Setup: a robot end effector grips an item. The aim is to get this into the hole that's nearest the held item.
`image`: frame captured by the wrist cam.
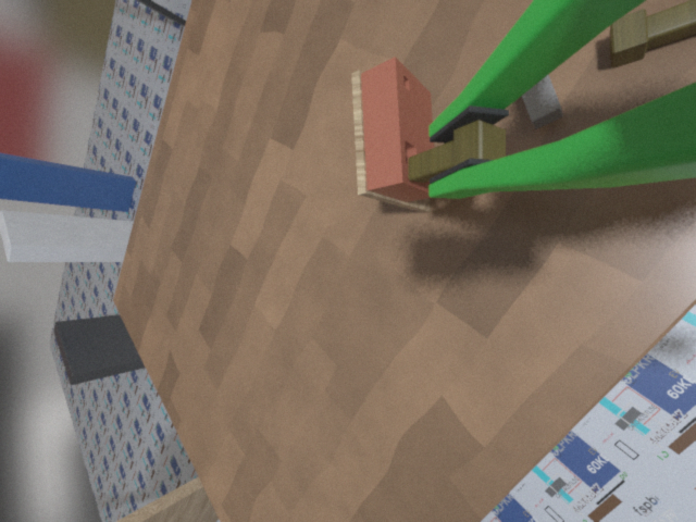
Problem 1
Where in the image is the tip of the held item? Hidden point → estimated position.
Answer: (417, 170)
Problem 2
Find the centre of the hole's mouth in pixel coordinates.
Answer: (411, 155)
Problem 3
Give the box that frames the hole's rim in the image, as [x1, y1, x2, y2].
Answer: [404, 140, 416, 169]
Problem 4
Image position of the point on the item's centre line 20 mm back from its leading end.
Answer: (445, 161)
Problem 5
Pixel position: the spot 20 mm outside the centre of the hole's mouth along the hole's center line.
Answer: (445, 145)
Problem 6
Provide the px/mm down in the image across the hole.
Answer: 1.8
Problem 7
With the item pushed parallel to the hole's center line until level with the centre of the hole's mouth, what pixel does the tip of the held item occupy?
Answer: (409, 171)
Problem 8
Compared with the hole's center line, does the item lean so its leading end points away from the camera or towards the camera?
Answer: Away
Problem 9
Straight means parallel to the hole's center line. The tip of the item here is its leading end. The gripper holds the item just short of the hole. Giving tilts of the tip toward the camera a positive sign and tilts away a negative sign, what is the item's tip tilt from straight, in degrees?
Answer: -21°
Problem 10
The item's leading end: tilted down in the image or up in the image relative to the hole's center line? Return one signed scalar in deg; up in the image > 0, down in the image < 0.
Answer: -3
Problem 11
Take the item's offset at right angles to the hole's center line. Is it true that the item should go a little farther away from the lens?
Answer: Yes
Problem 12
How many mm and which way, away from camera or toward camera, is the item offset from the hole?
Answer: 6.1 mm toward the camera.
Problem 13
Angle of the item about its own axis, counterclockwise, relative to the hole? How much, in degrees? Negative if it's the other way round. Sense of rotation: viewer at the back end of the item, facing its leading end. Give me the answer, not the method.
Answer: 0
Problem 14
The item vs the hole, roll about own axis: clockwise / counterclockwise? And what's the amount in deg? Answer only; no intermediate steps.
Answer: 0°
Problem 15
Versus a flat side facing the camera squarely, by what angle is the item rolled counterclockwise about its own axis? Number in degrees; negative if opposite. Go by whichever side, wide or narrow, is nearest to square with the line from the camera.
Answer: -21
